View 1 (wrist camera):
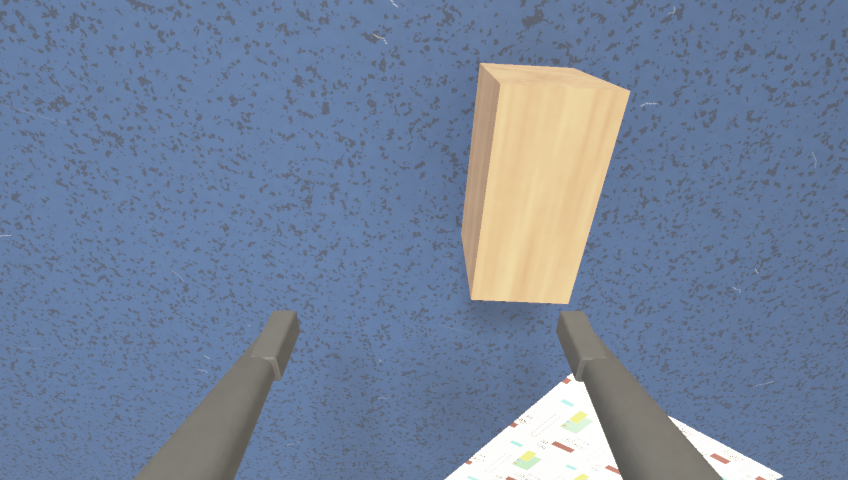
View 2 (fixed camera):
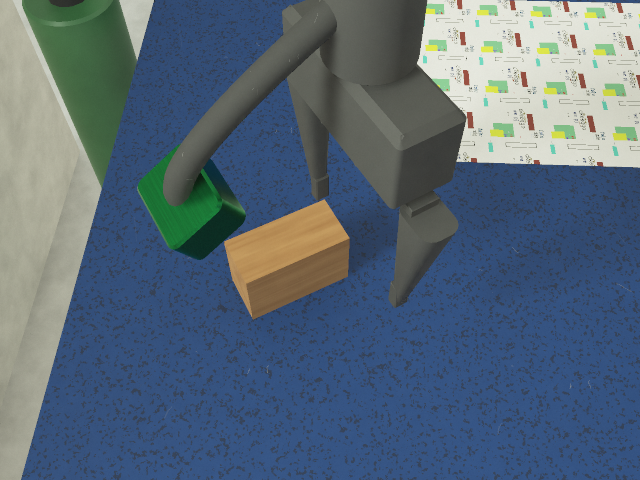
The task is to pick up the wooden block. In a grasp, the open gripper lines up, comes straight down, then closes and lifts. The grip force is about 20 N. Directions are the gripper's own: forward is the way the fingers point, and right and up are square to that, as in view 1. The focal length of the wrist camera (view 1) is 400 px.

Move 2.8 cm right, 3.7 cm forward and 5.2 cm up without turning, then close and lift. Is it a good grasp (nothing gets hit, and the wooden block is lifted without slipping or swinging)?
Yes.

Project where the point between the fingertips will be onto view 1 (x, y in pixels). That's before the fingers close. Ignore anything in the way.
[507, 138]

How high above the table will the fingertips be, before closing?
3.4 cm

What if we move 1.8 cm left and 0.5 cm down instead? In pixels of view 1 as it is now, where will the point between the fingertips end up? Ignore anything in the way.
[375, 332]

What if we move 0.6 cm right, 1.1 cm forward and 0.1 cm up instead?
[444, 297]
